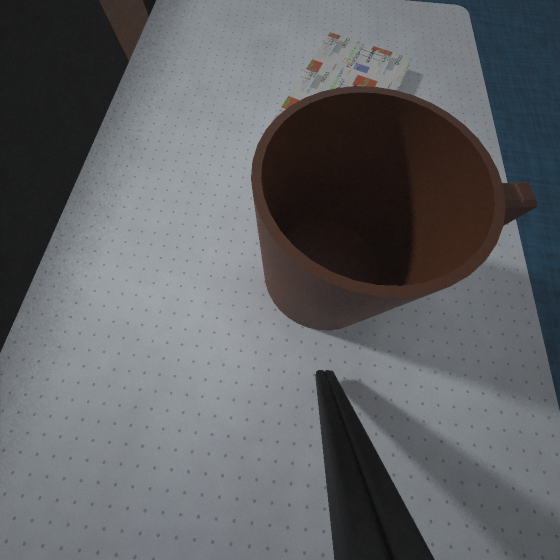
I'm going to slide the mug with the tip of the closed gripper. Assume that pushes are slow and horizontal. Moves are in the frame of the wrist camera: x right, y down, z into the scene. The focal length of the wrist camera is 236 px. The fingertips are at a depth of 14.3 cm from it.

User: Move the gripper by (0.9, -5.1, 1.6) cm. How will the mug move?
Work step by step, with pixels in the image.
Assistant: The push goes from (324, 373) to (333, 289).
In the image, it goes mostly up.
The center of mass is at (346, 246). Projected to the push's height, it's at (334, 264).
The push's line passes through the center of mass.
Pushing up, through the center of mass, slides it with almost no turn.
Answer: It slides along with almost no turn.
